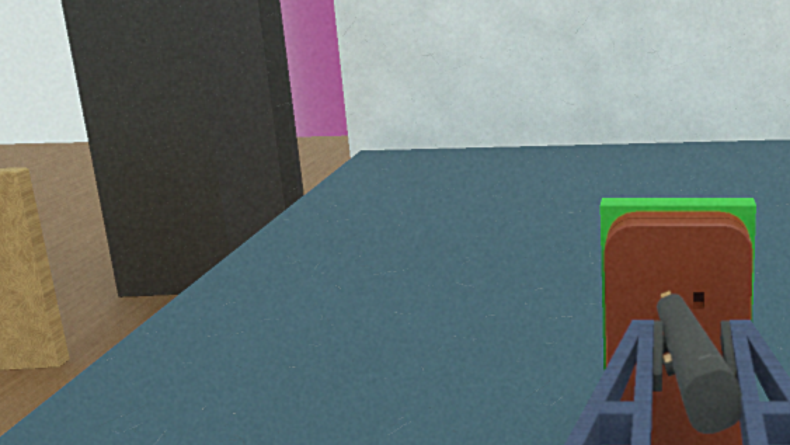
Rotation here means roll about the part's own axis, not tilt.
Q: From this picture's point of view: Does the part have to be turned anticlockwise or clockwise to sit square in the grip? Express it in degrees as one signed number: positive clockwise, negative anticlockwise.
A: 17
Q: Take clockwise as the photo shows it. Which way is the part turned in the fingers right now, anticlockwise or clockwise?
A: anticlockwise
